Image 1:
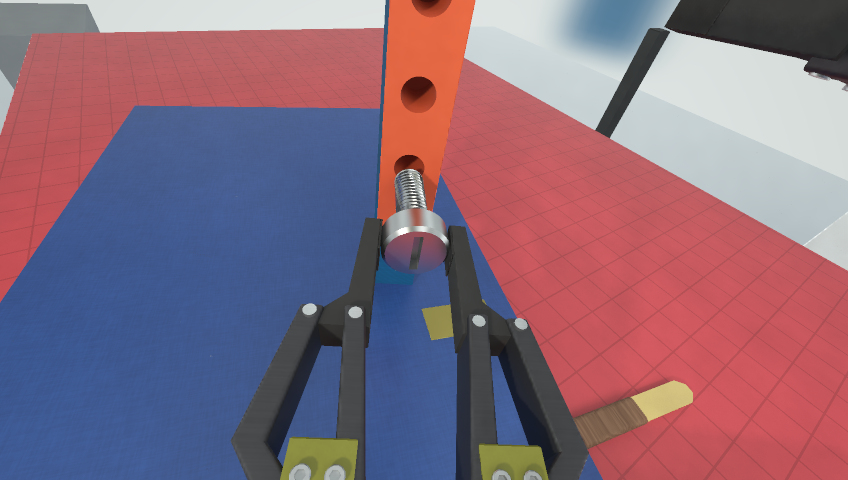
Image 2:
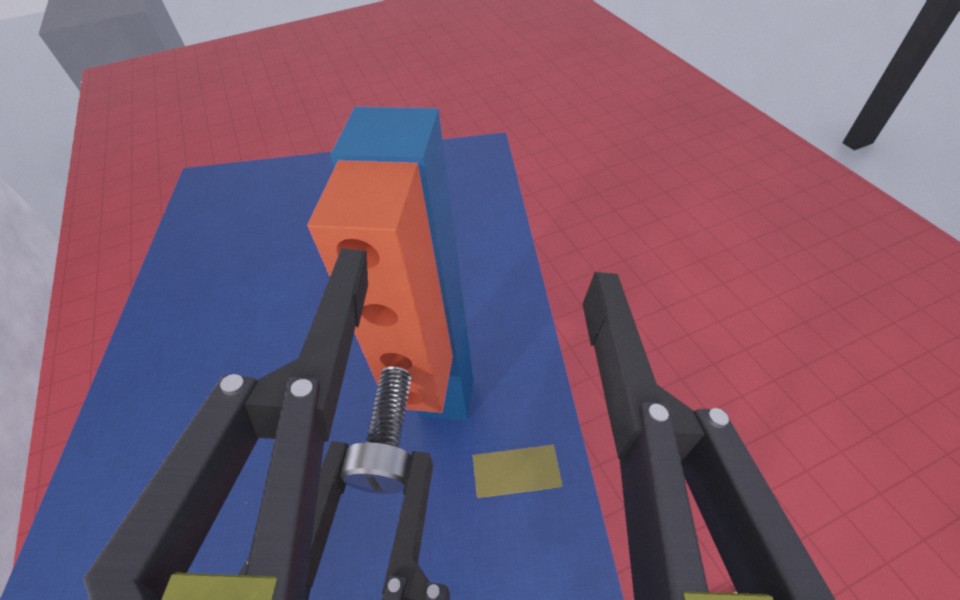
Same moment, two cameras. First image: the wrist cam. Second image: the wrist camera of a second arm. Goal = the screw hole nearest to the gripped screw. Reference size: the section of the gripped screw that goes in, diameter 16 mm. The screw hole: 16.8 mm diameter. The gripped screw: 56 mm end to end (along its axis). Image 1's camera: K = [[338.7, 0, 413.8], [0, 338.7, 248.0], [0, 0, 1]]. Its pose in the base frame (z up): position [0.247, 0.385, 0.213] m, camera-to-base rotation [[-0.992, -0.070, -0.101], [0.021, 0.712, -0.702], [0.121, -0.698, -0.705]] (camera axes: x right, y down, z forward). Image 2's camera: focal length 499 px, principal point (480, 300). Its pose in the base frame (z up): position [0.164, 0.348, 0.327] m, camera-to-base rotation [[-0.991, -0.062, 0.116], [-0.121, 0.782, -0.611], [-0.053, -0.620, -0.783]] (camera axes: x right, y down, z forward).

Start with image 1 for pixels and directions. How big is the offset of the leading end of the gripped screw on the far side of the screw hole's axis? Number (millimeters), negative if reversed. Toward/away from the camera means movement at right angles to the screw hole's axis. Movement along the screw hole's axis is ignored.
5.0
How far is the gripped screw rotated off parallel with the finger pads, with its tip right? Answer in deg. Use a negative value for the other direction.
-4
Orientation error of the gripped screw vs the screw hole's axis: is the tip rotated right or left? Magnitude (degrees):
Left, 3°
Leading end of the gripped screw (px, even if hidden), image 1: (408, 180)
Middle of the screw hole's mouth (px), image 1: (409, 168)
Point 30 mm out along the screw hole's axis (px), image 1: (409, 202)
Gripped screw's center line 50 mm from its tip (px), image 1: (414, 244)
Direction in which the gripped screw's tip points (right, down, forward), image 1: [-0.07, -0.72, 0.69]
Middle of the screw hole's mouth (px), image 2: (396, 361)
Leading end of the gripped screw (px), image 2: (396, 373)
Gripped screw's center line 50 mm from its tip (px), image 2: (376, 471)
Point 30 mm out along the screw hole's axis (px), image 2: (381, 416)
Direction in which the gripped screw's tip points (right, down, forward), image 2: [0.07, -0.79, 0.61]
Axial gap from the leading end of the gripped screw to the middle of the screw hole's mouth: 3.9 mm
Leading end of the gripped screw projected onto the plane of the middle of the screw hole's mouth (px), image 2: (398, 366)
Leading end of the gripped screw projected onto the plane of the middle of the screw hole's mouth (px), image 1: (408, 176)
